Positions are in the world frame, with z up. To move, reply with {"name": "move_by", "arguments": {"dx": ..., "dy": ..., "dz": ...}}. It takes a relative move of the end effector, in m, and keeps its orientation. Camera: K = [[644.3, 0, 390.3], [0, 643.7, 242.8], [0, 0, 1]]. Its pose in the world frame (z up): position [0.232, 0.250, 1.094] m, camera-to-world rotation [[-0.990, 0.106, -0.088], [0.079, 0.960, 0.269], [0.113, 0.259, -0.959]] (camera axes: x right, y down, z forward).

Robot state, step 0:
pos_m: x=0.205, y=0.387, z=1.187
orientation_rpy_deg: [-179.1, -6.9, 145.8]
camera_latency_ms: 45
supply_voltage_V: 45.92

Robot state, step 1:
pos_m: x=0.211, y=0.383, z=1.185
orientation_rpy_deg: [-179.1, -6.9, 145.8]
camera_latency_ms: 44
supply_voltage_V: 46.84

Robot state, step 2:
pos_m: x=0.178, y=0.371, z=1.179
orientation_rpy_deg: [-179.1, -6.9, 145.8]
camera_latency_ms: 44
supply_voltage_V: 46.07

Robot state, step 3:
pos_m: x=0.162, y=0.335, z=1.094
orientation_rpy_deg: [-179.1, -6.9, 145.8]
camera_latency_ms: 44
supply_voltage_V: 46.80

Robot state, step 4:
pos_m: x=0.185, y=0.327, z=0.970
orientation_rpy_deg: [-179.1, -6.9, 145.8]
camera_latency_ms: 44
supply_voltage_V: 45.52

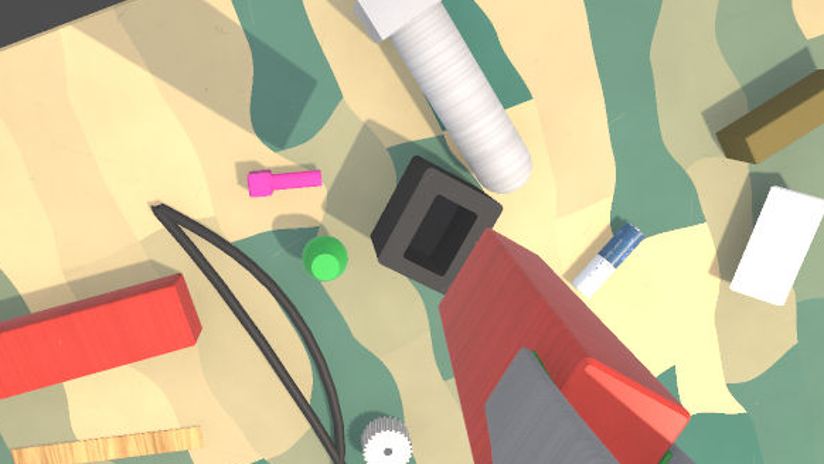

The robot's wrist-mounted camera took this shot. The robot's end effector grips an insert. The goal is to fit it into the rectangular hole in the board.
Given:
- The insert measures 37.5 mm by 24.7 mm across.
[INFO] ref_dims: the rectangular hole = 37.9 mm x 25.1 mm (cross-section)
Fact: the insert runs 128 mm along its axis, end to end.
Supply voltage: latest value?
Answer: 45.52 V

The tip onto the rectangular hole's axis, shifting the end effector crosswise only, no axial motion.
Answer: {"name": "move_by", "arguments": {"dx": 0.002, "dy": 0.004, "dz": 0.000}}
